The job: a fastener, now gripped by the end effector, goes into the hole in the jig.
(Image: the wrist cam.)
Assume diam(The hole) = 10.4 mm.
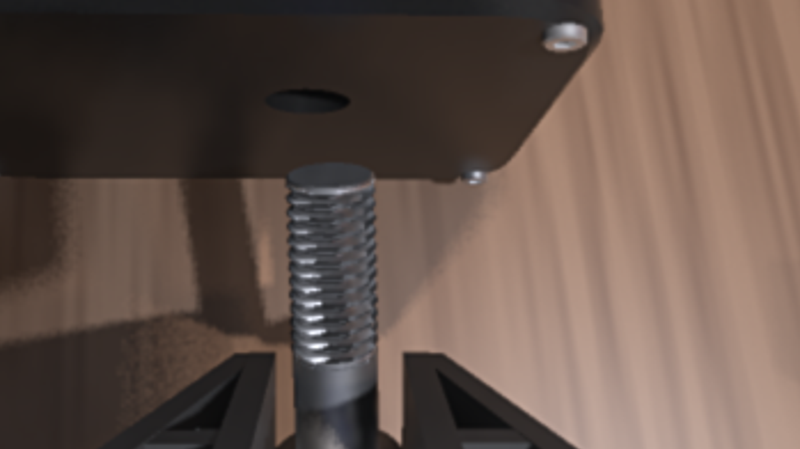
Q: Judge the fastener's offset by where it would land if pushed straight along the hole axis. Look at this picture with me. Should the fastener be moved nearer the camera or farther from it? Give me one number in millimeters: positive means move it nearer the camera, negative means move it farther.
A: -8.9 mm

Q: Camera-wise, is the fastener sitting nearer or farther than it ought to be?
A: nearer

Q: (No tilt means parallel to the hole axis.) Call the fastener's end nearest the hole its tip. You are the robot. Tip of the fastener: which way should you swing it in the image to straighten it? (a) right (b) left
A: a

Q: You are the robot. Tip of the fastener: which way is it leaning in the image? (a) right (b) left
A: b

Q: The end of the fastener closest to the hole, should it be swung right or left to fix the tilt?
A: It should be swung right.

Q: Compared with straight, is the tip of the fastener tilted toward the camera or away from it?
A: The tip is tilted 29.7° toward the camera.

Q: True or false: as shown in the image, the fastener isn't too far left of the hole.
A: True
